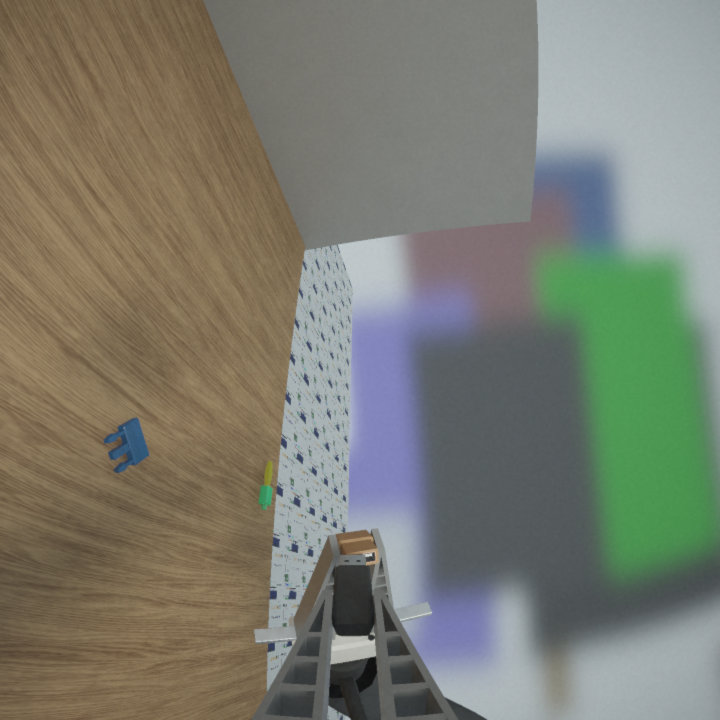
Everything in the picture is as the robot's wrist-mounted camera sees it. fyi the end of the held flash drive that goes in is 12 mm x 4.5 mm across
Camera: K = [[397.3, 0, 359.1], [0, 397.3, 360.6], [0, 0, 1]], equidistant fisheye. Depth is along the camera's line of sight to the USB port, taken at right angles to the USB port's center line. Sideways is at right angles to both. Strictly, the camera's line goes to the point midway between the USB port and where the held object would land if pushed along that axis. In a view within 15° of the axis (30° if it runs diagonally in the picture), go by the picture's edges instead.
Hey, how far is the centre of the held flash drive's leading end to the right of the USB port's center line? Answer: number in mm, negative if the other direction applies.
-4.2
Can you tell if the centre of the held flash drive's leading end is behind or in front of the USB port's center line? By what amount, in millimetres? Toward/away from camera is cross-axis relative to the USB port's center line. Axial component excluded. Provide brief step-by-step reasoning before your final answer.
Tip at [352, 558], USB port at [362, 558]
Gap along the axis ≈ 1.6 mm
Pushed straight in, it lands at [351, 557]
Its miss has a component of 5.8 px toward the viewer
Scale that way ≈ 1.82 px/mm
Offset = 5.8 / 1.82 = 3.2 mm
Answer: in front, 3.2 mm
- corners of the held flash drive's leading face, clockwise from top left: [339, 554], [365, 554], [365, 562], [339, 562]
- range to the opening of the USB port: 19.6 cm
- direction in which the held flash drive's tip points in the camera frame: [-0.02, -0.03, 1.00]
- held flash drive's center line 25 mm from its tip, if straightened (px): [365, 582]
